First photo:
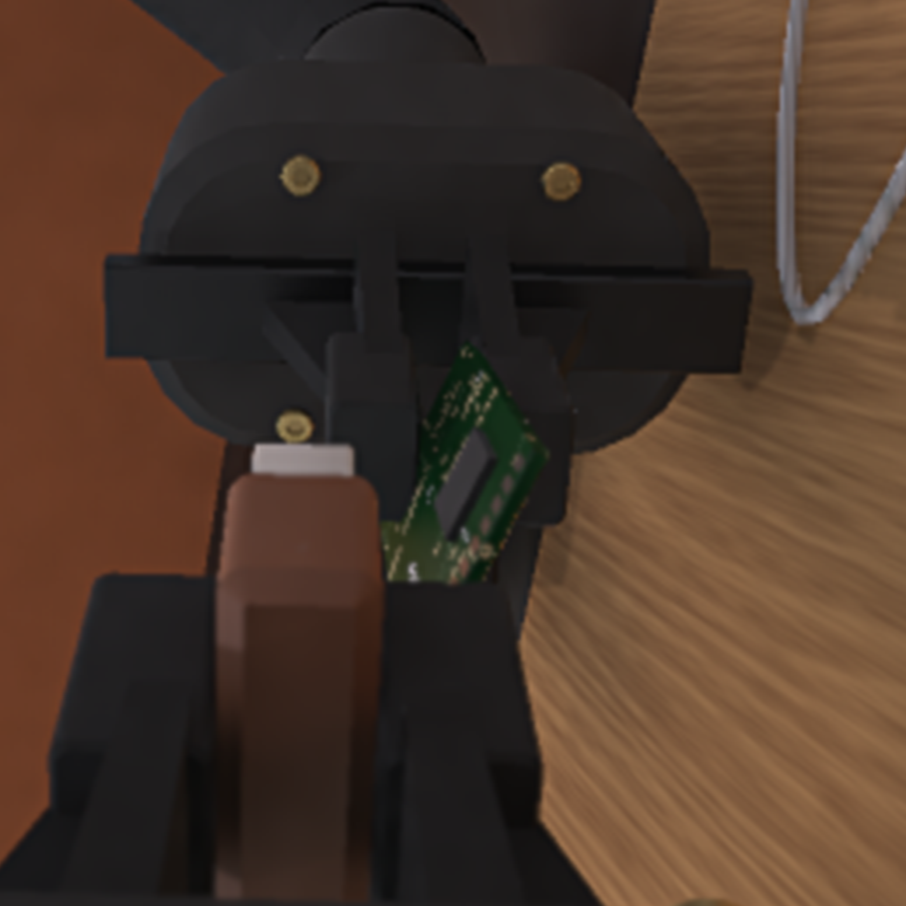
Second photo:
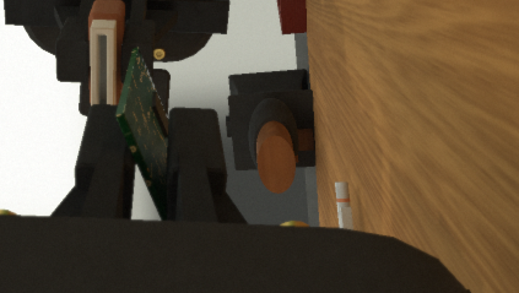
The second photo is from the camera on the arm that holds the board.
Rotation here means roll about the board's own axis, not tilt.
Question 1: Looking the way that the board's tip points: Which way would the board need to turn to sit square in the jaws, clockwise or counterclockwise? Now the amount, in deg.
clockwise, 24 deg
